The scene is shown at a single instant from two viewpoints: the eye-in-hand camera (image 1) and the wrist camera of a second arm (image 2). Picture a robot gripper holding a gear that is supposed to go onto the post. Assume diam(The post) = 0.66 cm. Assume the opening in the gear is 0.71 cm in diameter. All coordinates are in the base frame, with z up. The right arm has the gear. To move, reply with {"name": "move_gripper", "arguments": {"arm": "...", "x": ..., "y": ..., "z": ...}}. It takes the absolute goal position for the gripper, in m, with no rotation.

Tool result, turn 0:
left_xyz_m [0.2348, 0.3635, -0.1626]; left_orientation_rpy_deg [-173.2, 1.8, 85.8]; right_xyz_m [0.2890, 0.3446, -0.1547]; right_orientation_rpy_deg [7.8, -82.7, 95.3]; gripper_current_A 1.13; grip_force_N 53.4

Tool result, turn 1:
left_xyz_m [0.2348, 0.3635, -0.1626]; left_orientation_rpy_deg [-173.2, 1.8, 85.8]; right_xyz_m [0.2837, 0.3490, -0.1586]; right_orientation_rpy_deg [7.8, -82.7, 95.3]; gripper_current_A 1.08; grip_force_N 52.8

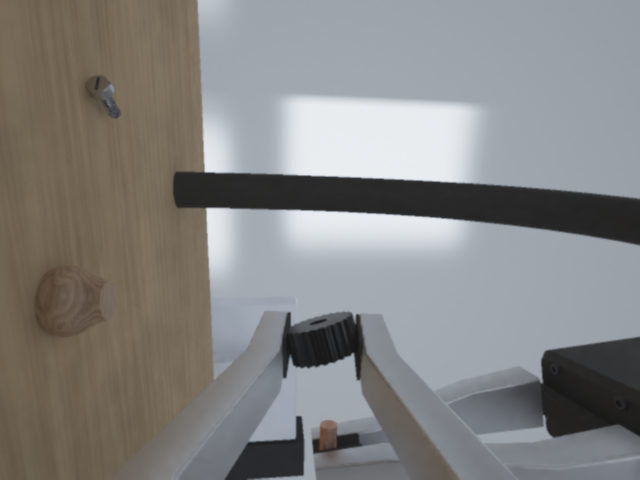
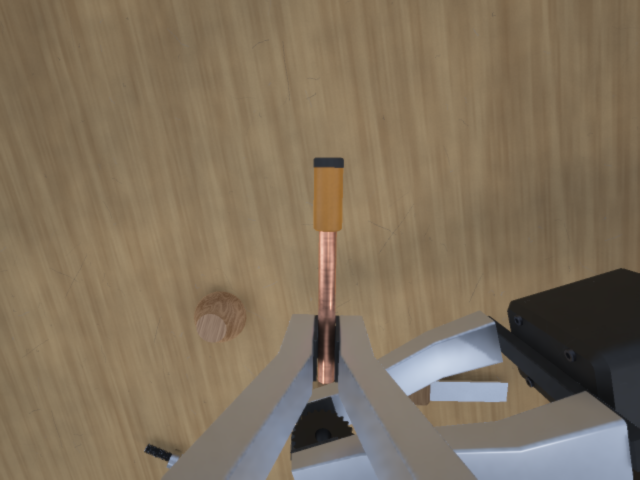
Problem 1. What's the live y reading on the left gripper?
0.3635 m
